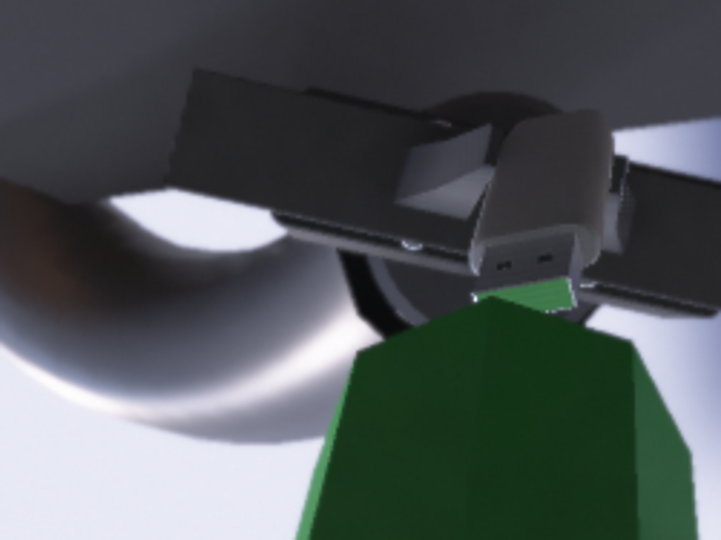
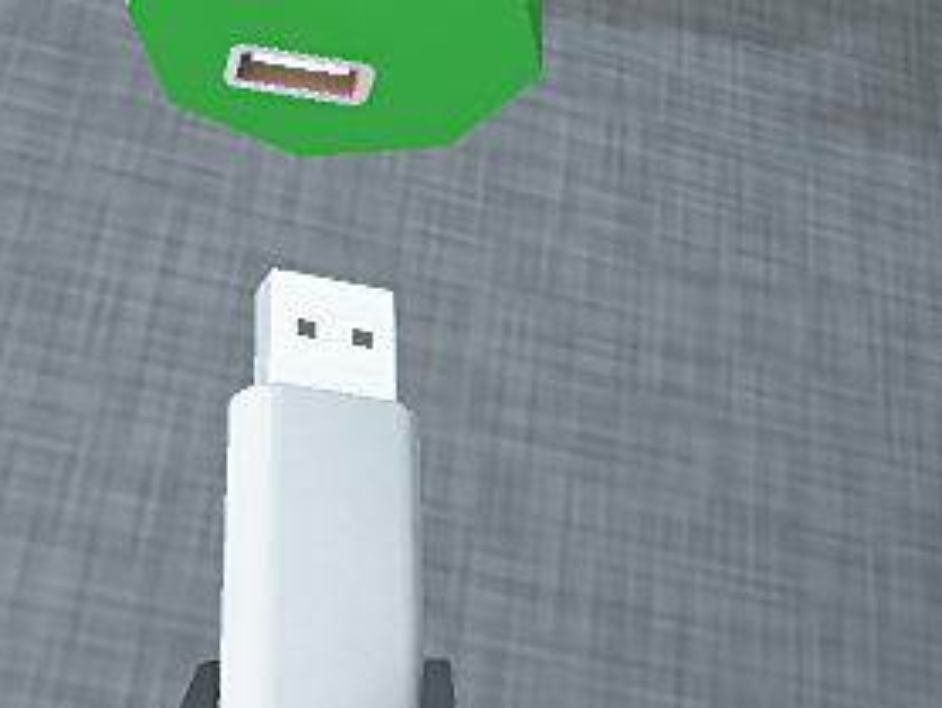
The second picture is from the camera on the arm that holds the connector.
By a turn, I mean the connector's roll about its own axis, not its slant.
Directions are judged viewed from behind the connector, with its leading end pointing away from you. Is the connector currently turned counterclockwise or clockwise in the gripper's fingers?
Clockwise

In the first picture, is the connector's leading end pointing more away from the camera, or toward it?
Toward

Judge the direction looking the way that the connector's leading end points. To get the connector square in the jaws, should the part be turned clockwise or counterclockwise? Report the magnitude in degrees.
27.2° counterclockwise
